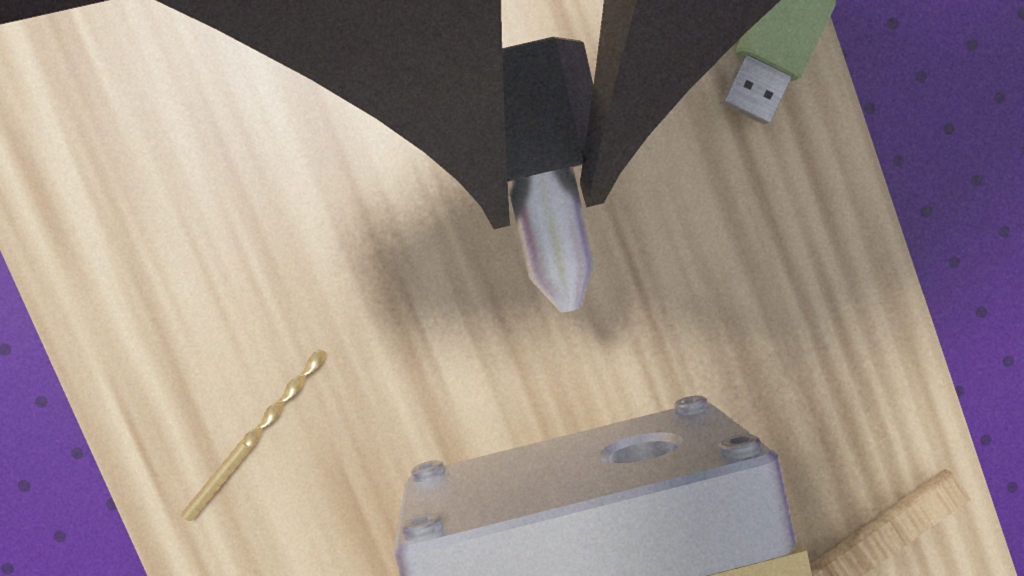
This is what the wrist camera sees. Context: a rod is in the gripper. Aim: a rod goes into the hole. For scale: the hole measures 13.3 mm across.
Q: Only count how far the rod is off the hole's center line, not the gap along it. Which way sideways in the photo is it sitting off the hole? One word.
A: left

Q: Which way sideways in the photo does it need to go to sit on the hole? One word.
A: right

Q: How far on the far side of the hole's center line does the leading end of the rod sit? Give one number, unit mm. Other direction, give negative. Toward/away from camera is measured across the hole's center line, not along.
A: -5

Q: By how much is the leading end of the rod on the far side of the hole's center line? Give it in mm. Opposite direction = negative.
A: -5

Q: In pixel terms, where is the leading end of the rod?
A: (570, 309)

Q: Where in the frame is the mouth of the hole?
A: (640, 447)

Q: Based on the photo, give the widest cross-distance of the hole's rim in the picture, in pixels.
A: 71

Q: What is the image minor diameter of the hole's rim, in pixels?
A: 22

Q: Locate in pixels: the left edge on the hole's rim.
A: (605, 454)

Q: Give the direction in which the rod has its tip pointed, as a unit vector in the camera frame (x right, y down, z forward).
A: [0.23, 0.97, 0.10]

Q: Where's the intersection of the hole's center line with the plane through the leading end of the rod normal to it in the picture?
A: (606, 297)

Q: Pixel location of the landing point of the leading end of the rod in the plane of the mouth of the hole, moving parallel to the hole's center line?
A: (606, 462)
